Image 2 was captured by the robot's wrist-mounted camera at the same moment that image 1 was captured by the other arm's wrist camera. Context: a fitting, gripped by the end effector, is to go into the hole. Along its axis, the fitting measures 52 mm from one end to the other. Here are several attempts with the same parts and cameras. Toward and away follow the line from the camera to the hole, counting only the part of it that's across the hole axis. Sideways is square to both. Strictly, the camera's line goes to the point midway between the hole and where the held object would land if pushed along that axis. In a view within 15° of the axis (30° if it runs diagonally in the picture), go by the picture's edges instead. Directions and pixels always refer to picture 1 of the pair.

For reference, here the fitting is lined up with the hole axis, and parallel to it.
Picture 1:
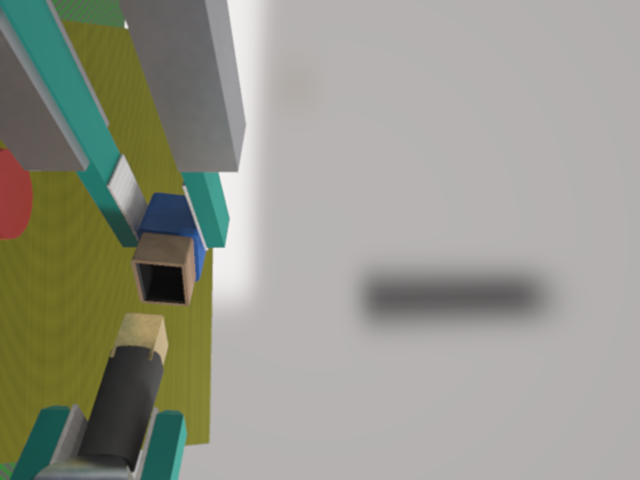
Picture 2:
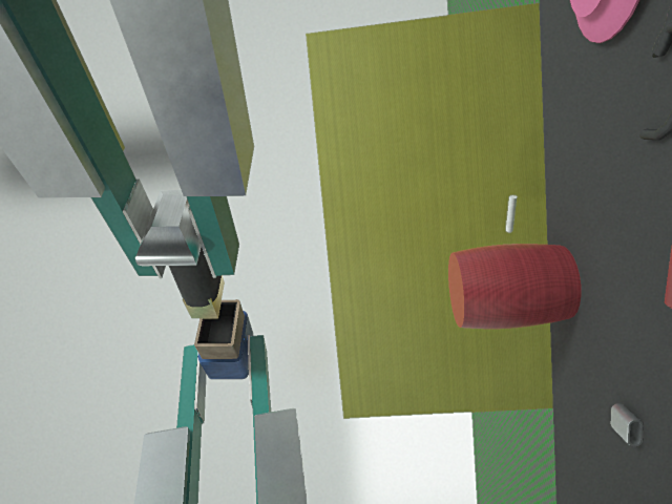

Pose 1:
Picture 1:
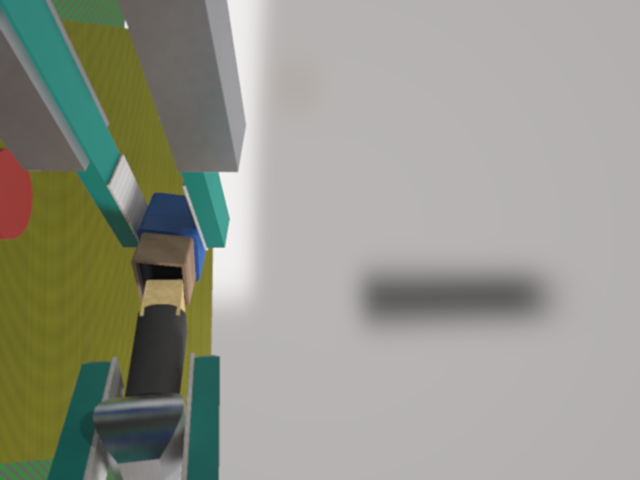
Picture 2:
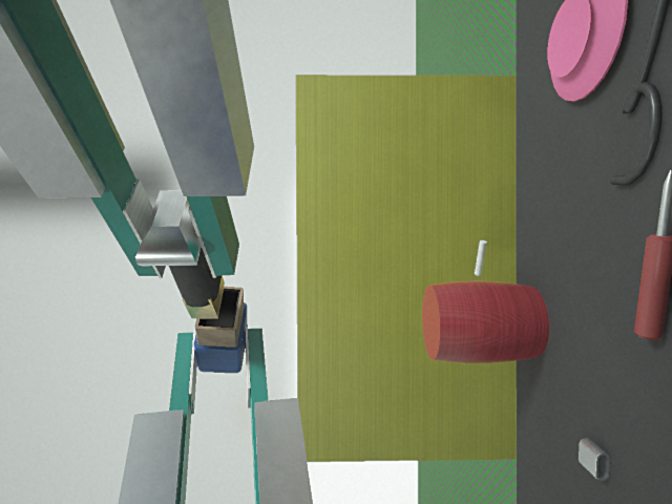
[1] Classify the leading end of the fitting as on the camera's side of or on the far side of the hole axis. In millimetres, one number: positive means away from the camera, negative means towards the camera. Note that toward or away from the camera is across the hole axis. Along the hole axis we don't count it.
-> -4

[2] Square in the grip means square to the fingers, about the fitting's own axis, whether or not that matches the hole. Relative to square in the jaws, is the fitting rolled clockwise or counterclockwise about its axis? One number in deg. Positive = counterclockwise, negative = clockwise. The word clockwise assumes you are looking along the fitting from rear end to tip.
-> 0

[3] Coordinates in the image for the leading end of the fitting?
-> [167, 297]

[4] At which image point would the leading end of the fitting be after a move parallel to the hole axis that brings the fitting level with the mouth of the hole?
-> [172, 280]

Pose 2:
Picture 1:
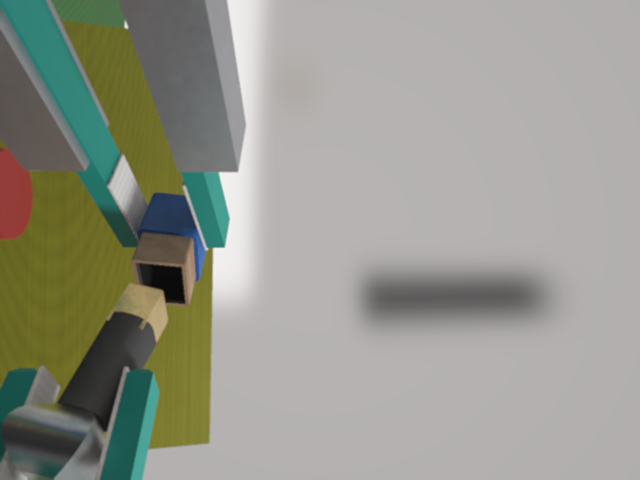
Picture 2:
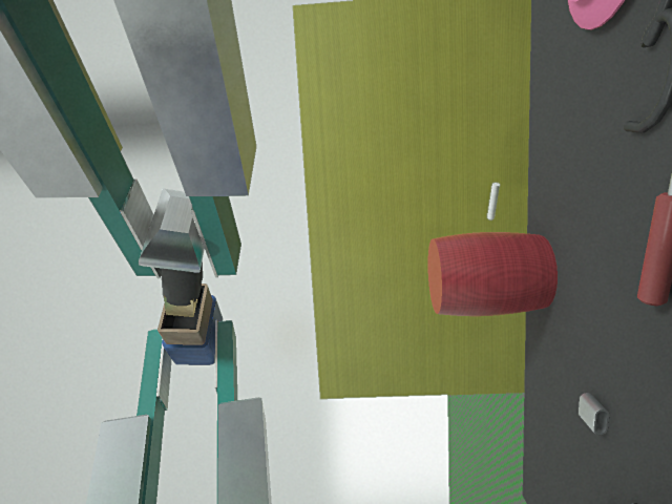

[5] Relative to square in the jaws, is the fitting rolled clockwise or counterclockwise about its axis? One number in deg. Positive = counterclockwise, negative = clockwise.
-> 0

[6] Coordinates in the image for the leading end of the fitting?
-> [150, 301]

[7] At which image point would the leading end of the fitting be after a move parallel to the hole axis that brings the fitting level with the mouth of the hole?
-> [156, 284]

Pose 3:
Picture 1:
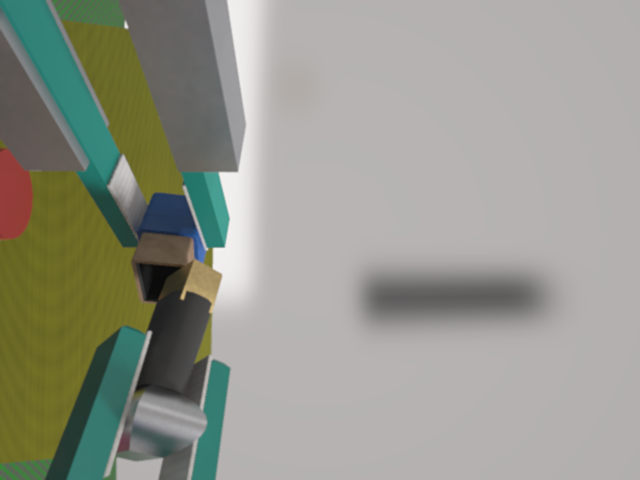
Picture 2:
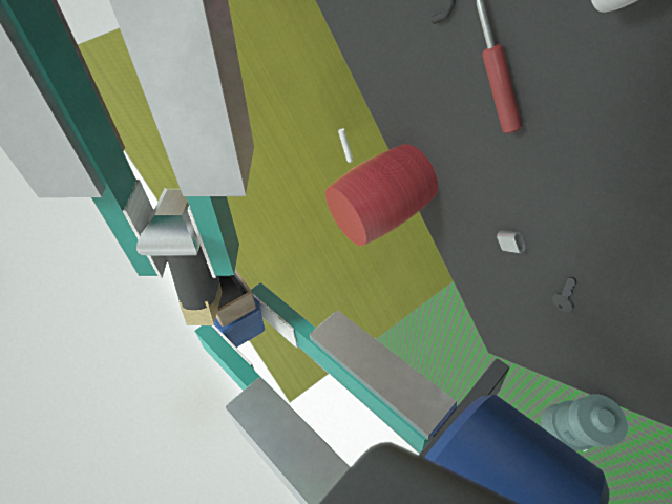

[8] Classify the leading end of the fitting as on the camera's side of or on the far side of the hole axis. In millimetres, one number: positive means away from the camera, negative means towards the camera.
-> -11

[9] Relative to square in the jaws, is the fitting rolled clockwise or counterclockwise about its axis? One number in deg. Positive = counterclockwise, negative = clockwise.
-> 0

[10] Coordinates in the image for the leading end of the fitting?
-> [194, 275]

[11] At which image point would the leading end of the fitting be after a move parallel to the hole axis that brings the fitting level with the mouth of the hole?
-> [195, 271]

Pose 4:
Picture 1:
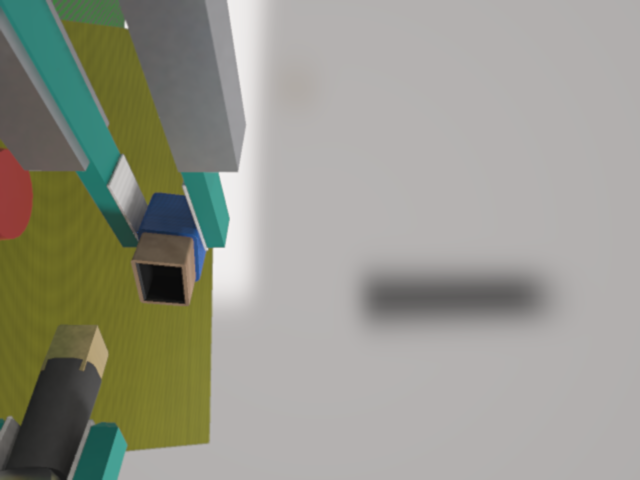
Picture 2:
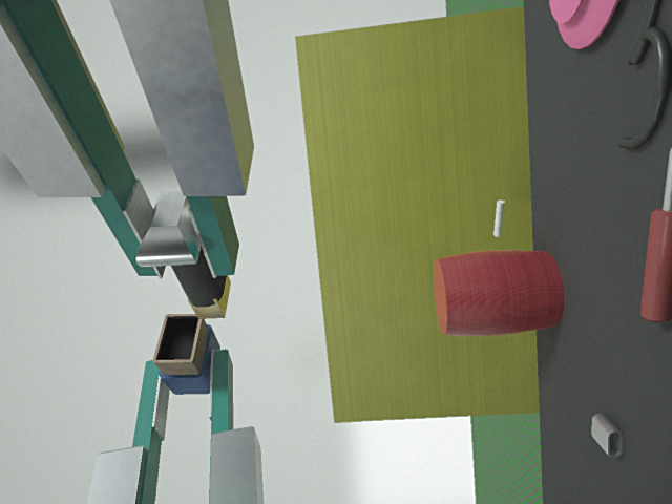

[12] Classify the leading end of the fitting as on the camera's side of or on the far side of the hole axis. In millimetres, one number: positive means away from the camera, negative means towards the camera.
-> 12

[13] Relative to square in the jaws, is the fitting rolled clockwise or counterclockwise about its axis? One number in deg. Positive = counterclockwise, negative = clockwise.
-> 0

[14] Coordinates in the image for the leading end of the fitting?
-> [85, 338]

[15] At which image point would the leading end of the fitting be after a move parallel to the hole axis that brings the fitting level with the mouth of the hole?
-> [105, 291]

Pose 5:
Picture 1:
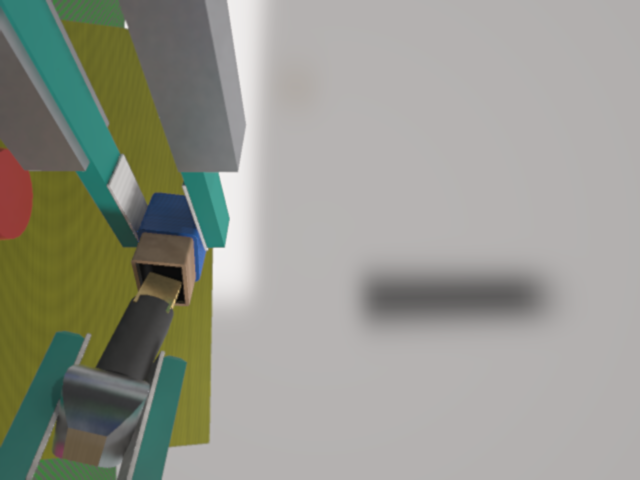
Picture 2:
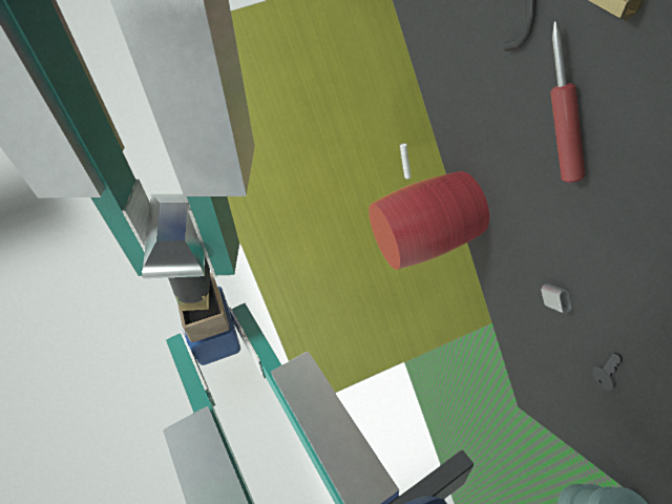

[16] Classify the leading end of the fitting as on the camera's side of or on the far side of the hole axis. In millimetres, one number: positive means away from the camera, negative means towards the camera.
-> 2

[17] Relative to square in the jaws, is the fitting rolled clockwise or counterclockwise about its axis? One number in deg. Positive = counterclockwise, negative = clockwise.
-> 6

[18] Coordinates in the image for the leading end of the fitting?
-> [160, 294]

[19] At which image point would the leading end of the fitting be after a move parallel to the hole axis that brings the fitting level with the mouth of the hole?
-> [162, 289]
